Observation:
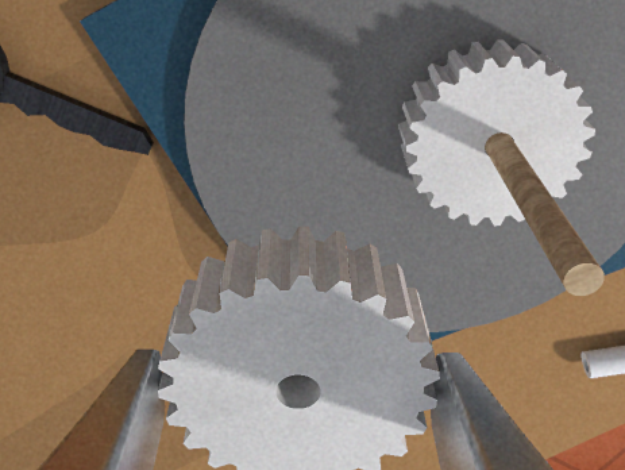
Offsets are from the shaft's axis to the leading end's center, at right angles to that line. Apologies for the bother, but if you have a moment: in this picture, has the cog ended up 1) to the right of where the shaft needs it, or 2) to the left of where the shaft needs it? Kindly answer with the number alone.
2
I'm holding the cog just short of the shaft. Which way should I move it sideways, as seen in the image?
Right.
